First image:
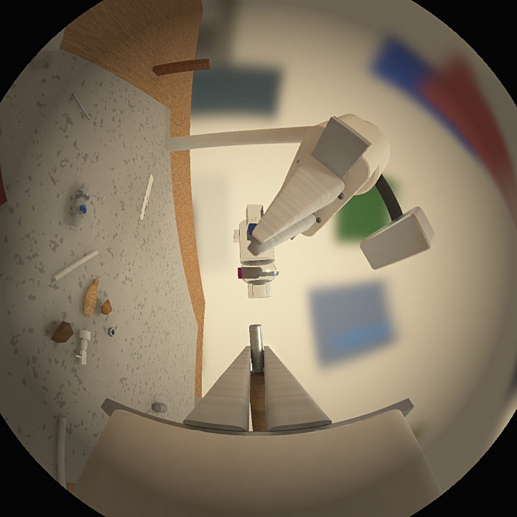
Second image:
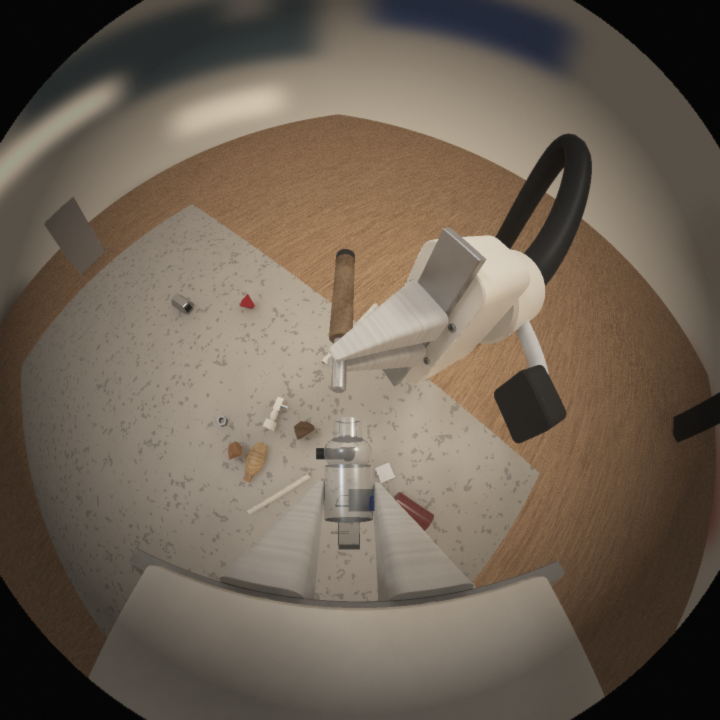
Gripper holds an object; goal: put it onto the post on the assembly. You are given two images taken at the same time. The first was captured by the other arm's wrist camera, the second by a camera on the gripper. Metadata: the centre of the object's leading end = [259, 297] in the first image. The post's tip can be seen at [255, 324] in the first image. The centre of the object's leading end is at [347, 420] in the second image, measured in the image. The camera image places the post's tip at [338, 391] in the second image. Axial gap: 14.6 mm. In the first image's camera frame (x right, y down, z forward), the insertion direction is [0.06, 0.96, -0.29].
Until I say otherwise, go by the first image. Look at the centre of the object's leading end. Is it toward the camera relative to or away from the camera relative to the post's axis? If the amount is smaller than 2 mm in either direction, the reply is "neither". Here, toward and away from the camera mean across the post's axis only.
toward
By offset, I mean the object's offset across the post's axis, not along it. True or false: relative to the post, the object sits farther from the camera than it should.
False
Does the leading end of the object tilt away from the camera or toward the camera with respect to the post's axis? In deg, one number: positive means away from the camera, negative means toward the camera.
1
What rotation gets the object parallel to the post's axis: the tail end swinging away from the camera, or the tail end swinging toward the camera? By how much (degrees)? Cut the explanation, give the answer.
away, 1°
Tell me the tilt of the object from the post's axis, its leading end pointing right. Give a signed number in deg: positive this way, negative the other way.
0
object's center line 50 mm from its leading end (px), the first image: [254, 214]
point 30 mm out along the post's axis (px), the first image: [251, 272]
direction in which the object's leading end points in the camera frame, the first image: [0.06, 0.96, -0.26]
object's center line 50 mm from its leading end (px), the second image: [348, 536]
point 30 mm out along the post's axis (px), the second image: [336, 455]
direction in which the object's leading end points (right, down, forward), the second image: [-0.02, -0.88, 0.47]
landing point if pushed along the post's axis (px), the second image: [348, 389]
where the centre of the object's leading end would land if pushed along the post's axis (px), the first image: [261, 324]
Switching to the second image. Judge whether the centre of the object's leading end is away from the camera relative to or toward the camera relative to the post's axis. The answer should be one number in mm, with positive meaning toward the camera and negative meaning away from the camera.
2.9
